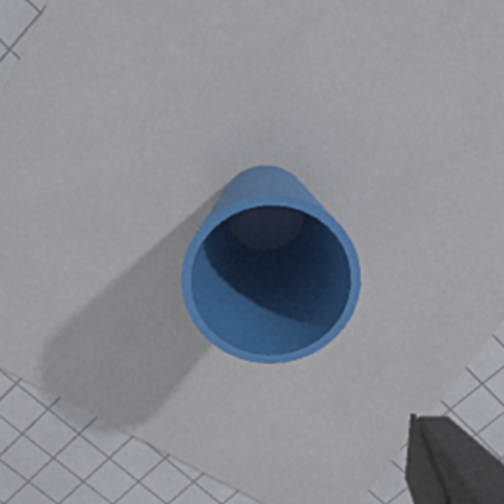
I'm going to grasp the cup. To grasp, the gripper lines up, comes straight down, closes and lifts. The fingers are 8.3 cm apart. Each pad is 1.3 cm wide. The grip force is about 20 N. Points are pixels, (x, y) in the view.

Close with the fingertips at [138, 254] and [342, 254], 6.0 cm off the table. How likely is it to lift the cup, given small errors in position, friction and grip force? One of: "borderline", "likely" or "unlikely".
borderline
